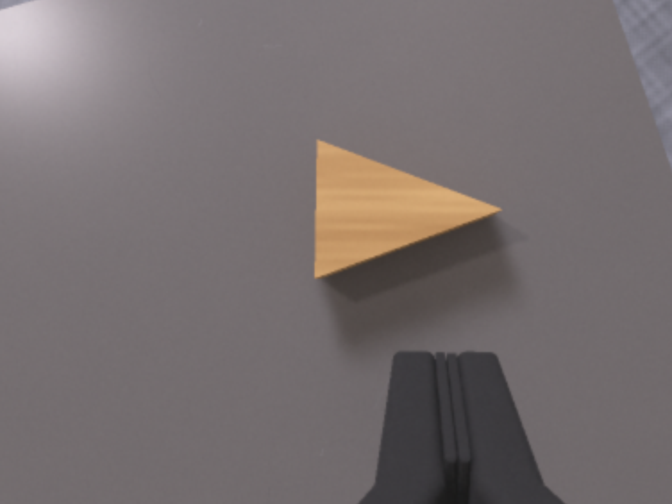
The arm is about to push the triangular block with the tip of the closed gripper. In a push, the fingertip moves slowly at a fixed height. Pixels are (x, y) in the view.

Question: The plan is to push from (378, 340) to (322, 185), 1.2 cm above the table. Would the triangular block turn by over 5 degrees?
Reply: Yes
